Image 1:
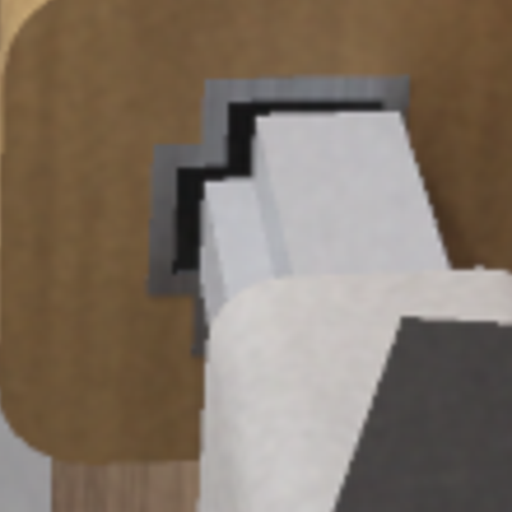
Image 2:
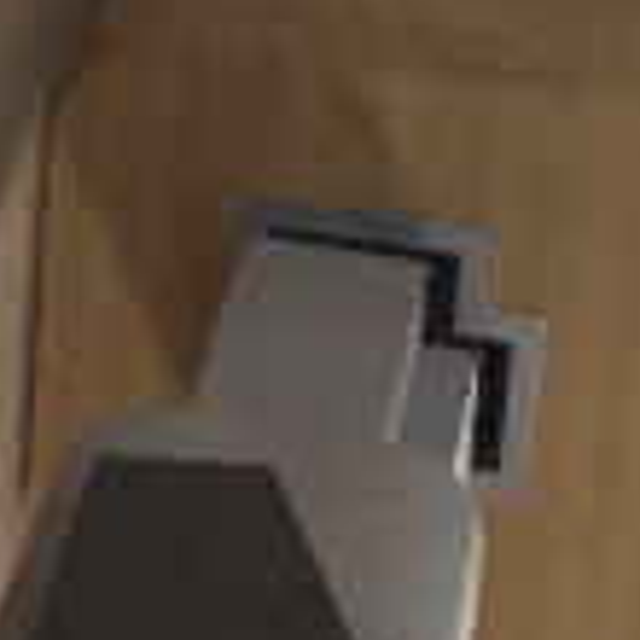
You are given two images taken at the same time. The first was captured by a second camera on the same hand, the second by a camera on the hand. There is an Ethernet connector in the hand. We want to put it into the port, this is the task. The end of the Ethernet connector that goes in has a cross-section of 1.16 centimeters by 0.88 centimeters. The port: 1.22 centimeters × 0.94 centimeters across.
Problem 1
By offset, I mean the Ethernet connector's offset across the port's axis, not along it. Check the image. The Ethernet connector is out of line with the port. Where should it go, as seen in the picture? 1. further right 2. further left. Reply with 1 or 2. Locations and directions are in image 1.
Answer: 2
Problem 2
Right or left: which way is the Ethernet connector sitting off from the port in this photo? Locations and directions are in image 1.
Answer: right
